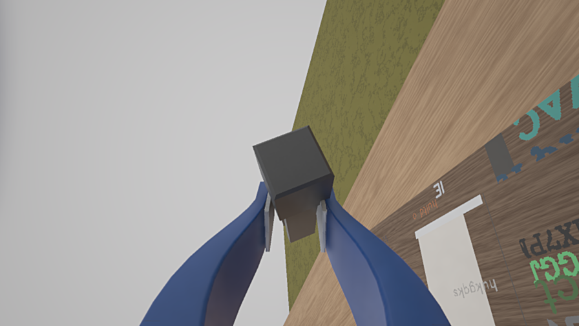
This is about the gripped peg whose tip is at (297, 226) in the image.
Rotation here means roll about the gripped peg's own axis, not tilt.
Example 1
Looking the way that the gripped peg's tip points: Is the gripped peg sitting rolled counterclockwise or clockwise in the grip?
Counterclockwise

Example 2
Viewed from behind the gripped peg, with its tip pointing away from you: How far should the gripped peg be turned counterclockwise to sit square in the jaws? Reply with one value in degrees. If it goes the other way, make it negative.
-23

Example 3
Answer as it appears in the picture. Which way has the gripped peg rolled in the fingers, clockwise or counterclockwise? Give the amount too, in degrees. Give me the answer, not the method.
Counterclockwise, 23 degrees

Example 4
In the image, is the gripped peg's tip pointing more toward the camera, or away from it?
Away
